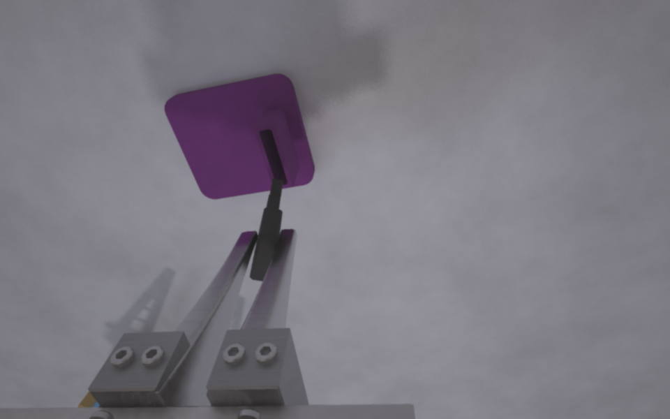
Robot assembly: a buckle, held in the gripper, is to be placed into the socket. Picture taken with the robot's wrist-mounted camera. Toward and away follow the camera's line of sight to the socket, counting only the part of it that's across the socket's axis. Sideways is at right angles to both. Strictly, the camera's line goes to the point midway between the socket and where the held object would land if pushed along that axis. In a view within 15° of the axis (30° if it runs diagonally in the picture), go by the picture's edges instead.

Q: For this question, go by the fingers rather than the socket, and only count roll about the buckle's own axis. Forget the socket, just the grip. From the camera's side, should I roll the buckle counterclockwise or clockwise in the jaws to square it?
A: counterclockwise
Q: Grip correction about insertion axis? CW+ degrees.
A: -23°
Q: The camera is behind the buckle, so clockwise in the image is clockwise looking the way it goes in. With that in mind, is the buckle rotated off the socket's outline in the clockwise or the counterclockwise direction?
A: It's rotated off in the clockwise direction.
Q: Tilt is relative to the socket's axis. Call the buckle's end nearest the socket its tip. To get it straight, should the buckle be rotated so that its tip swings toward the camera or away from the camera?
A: Away from the camera
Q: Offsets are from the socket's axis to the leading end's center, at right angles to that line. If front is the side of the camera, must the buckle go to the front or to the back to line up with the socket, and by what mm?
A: To the front, 13.4 mm.
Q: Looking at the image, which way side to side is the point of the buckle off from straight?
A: Left
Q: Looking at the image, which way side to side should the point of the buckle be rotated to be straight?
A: Right
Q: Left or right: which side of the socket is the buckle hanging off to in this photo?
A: right
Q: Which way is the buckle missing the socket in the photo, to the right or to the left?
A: It's missing it to the right.
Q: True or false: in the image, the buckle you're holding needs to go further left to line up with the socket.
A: True
